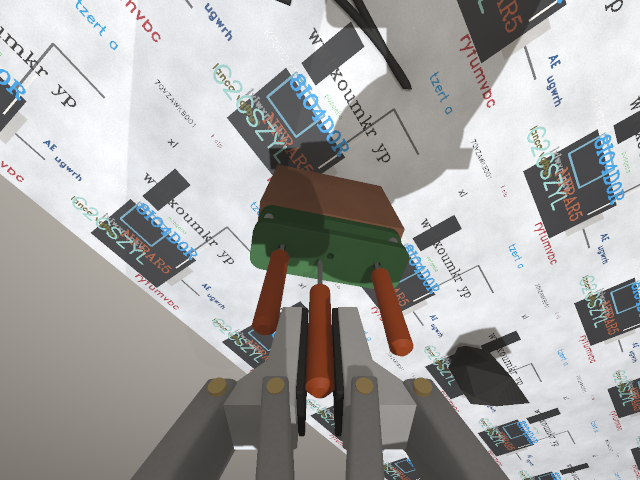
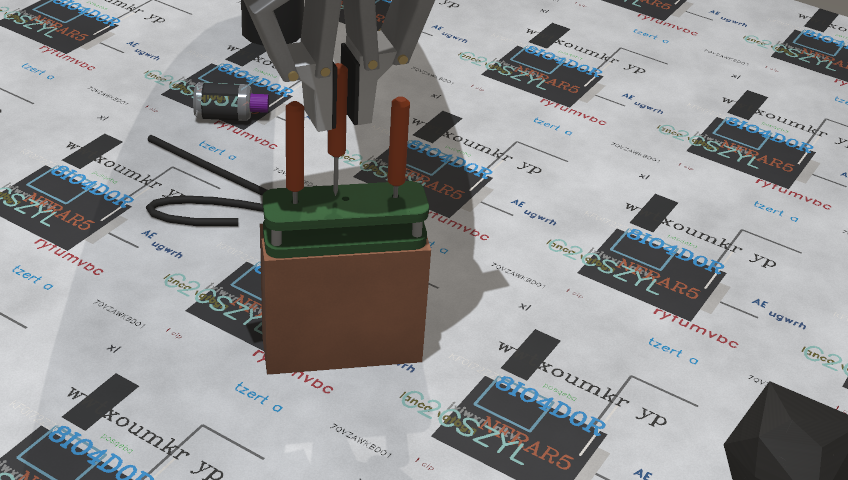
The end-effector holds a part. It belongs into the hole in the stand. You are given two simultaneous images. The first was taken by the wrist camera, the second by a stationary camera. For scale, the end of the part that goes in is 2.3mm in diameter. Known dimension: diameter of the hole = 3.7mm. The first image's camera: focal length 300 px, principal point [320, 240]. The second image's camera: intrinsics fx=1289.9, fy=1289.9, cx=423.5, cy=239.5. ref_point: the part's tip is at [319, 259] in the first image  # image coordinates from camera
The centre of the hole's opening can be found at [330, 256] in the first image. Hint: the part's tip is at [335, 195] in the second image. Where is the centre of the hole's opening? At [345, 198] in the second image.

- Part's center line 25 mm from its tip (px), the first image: [319, 289]
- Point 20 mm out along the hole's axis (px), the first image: [331, 279]
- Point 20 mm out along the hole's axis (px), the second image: [346, 165]
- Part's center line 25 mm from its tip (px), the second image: [336, 154]
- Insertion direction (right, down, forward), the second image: [-0.06, 0.79, 0.61]
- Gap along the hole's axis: 2.9 mm
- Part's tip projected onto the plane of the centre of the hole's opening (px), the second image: [335, 200]
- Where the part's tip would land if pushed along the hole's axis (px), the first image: [320, 256]
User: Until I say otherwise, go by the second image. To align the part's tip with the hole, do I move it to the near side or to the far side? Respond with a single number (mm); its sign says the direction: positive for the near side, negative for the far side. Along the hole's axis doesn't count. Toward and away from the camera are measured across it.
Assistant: -1.8
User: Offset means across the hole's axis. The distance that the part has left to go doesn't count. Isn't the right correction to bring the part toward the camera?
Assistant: No
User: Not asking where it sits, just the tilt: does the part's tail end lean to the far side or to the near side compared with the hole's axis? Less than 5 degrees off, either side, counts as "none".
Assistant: none
